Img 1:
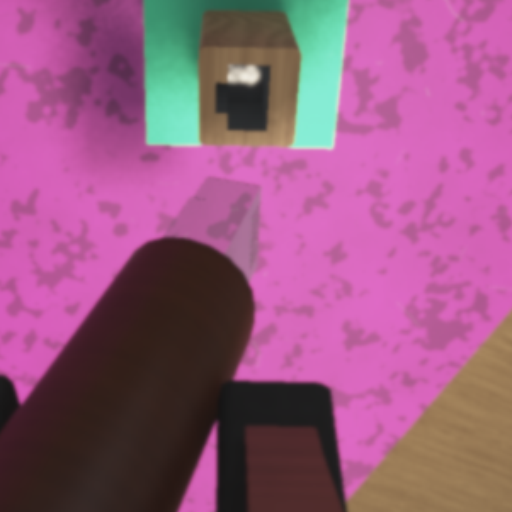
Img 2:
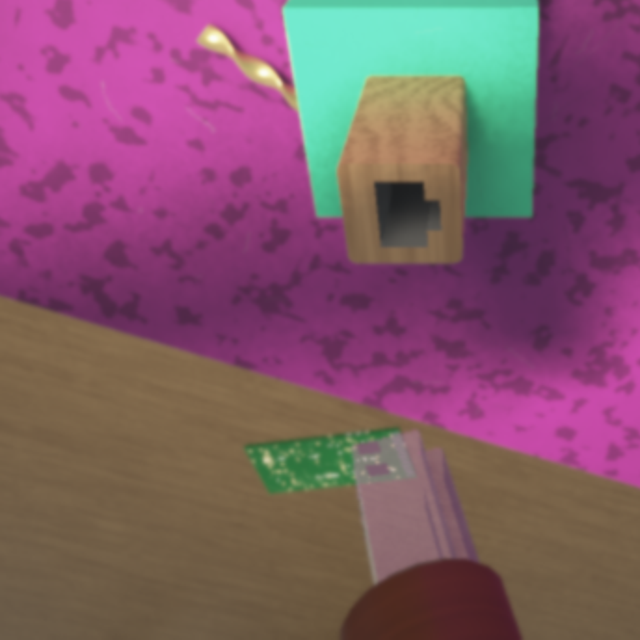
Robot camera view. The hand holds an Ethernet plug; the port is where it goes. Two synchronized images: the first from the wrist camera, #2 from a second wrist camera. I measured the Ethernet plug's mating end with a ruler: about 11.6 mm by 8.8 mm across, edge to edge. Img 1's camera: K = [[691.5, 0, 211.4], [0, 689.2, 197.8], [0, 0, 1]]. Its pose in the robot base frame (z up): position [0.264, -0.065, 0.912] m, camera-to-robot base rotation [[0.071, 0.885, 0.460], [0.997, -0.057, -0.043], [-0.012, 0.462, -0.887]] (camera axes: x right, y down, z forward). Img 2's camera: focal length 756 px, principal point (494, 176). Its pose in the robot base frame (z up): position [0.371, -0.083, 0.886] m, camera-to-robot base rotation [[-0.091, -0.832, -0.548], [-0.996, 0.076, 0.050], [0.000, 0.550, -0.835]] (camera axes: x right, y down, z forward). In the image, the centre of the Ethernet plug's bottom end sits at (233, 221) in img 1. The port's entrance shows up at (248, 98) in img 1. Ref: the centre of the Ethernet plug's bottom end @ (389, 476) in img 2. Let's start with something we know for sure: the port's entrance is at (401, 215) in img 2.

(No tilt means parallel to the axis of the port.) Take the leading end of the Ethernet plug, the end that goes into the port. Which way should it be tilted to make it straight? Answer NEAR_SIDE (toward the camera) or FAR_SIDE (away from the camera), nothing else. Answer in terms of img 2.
NEAR_SIDE

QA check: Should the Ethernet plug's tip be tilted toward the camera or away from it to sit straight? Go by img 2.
The tip should be tilted 7.7° toward the camera.

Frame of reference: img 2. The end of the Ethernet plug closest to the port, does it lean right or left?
It leans left.
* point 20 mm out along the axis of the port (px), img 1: (252, 142)
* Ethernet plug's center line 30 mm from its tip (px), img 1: (130, 404)
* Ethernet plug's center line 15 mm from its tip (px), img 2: (423, 617)
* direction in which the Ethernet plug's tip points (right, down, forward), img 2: [-0.31, -0.46, 0.83]
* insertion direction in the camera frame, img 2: [0.00, -0.55, 0.84]
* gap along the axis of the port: 44 mm
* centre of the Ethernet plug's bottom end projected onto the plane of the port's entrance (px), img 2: (423, 215)
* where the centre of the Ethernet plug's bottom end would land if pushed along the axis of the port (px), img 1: (229, 98)

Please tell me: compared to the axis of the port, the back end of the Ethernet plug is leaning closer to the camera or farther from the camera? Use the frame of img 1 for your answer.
farther

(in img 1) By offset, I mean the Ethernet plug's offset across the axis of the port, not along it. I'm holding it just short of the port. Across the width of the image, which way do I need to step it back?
To the right.

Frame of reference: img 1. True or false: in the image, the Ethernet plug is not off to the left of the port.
False
